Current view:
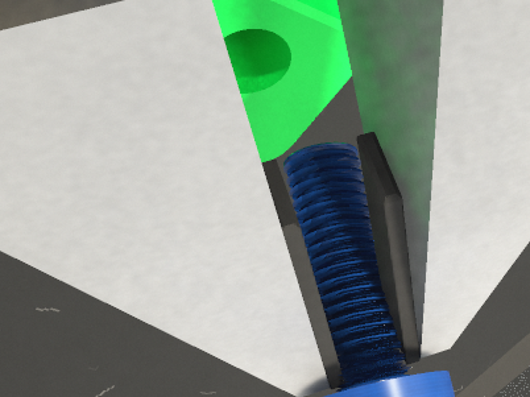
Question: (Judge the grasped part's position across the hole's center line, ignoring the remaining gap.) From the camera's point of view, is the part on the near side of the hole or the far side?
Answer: The far side.
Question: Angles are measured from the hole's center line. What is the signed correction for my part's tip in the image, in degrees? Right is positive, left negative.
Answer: -6.5°
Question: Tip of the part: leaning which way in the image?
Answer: Right
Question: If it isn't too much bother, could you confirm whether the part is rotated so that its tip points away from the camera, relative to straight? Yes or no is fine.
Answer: No
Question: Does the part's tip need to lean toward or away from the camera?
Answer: It needs to lean away from the camera.
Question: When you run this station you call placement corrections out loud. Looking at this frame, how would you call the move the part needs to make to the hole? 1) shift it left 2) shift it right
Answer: 1
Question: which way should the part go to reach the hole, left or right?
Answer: left
